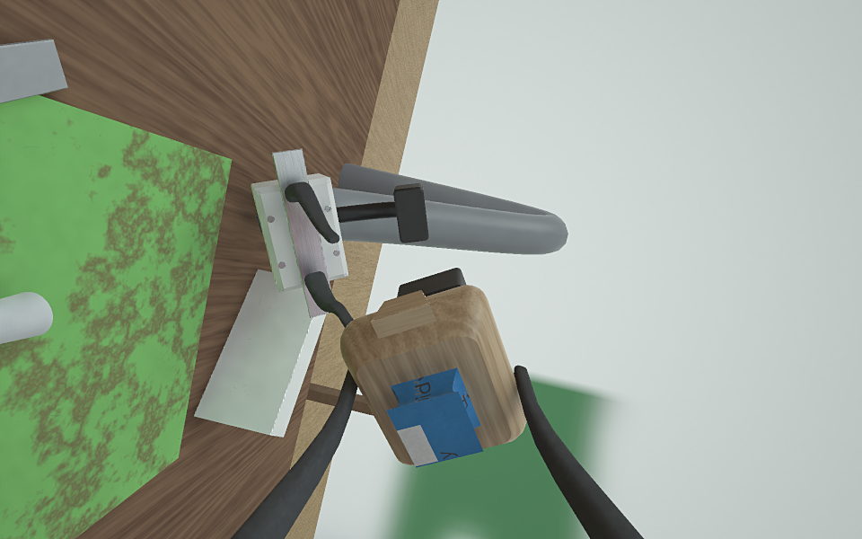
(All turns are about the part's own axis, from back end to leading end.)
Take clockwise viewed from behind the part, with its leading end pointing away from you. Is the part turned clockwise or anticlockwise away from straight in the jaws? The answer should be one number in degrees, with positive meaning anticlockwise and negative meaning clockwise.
+19
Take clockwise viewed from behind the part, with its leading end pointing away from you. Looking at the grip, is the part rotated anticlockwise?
Yes
